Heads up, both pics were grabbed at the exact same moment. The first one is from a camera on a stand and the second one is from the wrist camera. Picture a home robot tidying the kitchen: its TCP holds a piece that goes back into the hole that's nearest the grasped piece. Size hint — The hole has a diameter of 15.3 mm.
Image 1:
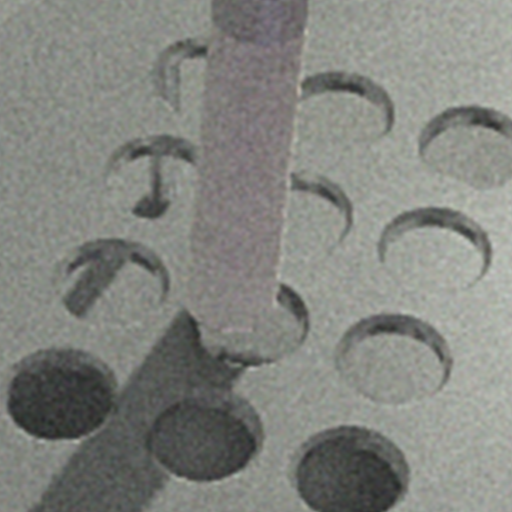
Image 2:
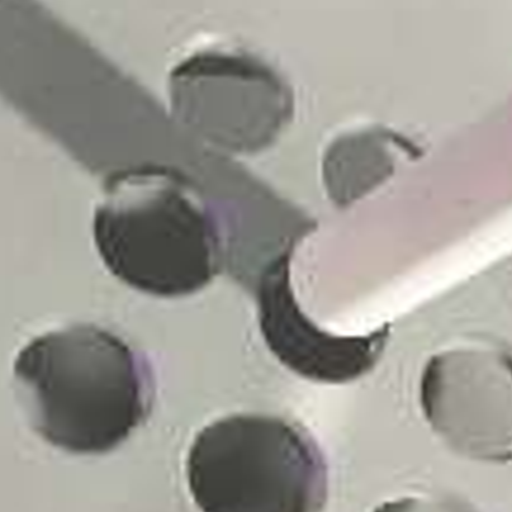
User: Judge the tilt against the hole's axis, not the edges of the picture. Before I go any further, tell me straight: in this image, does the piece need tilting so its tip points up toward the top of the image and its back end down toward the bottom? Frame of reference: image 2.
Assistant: No
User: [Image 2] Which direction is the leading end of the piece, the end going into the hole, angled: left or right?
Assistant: left
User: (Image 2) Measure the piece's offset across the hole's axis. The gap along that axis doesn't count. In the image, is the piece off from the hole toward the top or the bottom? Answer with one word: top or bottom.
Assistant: top
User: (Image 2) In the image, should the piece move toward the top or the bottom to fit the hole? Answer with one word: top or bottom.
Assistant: bottom
